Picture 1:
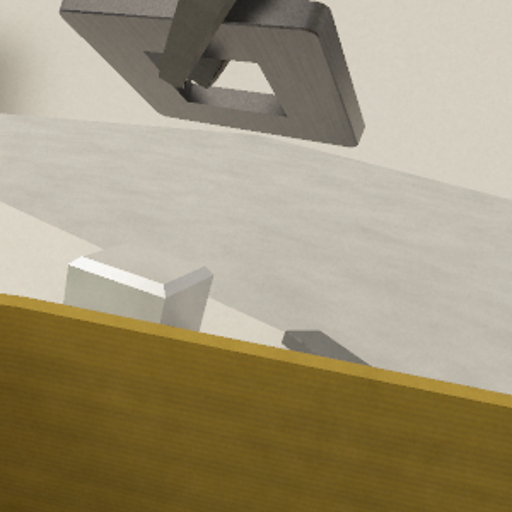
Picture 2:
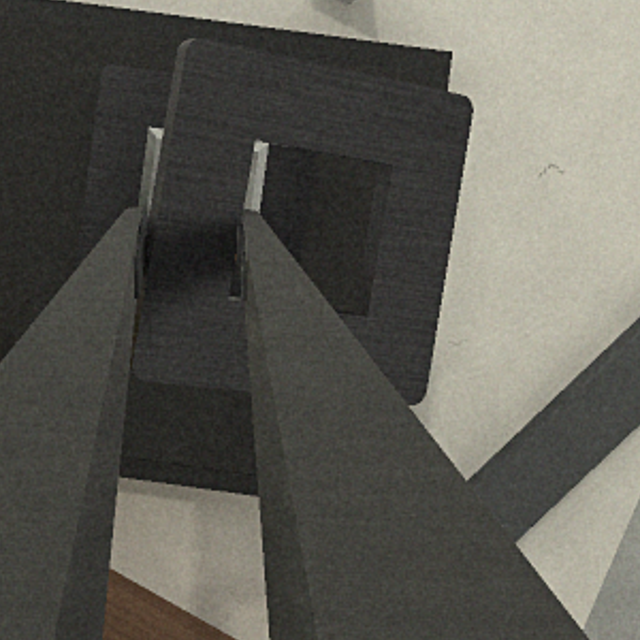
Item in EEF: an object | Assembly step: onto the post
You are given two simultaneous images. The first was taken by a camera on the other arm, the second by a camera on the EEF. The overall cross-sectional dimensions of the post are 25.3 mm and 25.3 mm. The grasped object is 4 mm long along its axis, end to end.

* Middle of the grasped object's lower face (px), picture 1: (217, 85)
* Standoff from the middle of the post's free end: 37.2 mm
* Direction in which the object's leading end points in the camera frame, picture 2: [-0.34, -0.04, 0.94]
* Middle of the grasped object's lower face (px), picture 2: (300, 227)
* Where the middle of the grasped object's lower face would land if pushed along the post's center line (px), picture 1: (180, 251)

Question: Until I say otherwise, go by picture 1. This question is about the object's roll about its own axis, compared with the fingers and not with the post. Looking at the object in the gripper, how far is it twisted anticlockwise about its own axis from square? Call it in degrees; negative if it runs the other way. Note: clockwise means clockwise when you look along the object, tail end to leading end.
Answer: -10

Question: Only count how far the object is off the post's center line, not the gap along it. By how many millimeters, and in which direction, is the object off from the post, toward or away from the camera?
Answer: 14.5 mm away from the camera
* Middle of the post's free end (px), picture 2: (200, 195)
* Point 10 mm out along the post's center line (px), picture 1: (153, 218)

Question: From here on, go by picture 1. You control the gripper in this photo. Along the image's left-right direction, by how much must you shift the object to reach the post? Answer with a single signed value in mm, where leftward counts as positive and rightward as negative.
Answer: +7.9 mm

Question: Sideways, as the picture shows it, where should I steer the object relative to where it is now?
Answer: Further left
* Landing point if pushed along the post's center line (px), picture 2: (278, 211)
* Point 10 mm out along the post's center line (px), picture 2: (201, 198)
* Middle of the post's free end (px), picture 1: (144, 261)

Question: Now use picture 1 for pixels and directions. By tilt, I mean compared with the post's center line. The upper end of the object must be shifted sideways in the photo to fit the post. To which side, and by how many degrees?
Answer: Left, 8°

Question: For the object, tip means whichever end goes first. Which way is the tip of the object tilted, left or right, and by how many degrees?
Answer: Left, 8 degrees

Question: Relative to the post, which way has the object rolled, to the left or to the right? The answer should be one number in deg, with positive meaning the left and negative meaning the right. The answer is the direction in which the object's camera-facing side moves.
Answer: 2

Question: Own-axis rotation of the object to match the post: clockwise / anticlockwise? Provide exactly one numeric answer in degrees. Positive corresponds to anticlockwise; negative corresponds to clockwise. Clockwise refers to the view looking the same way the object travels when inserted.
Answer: 2

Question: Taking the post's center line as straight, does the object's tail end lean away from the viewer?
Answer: Yes

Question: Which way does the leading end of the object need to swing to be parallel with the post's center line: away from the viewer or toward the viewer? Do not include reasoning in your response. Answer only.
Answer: Away
